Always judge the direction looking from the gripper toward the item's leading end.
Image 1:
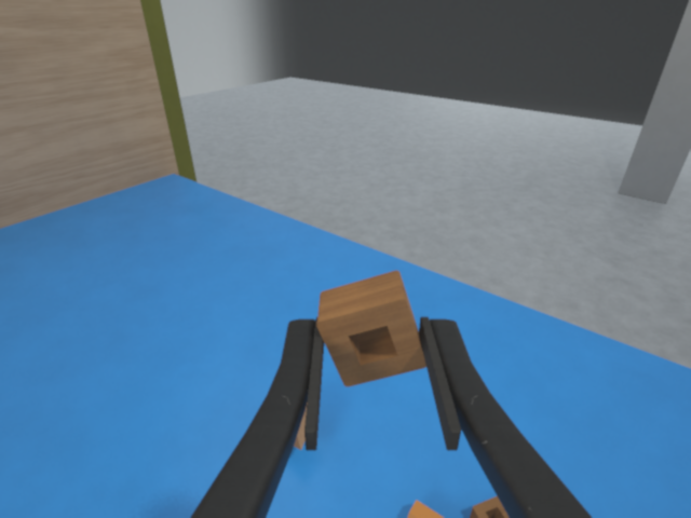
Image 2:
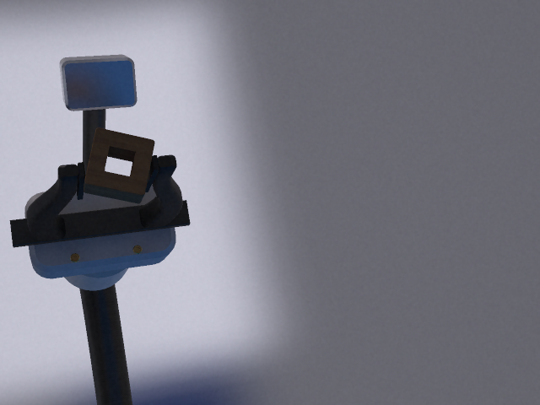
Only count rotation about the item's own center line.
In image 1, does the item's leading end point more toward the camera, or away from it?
Away
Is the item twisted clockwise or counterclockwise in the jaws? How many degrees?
Counterclockwise, 19°
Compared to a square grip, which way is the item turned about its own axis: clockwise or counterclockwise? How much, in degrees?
Counterclockwise, 19°
